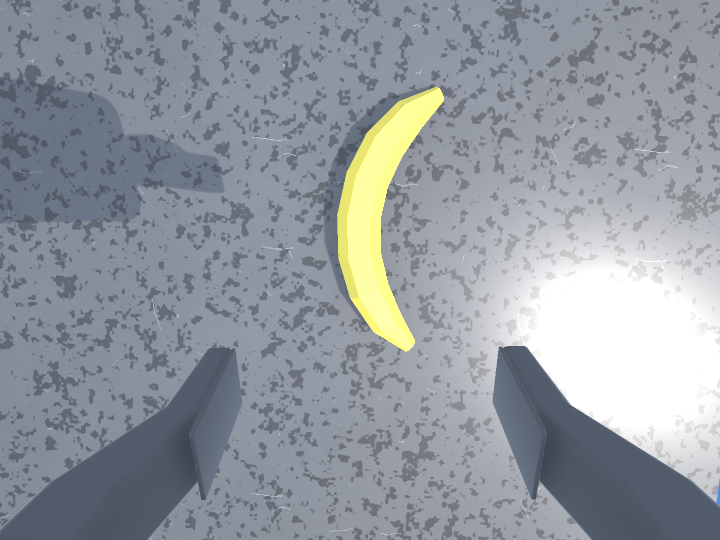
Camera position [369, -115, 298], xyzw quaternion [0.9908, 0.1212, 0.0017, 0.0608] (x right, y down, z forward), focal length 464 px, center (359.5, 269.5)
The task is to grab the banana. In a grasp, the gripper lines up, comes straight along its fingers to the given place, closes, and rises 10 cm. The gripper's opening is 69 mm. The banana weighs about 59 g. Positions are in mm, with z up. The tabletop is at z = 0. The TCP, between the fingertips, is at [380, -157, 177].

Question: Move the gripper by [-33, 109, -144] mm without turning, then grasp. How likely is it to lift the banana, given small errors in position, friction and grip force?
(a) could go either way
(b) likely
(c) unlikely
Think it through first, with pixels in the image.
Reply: Open fingertips: [292, 84] and [418, 83]
Their height above the table: 33 mm
Way in: clear.
Between the pads: nothing. They close 19 mm short of it.
Answer: c
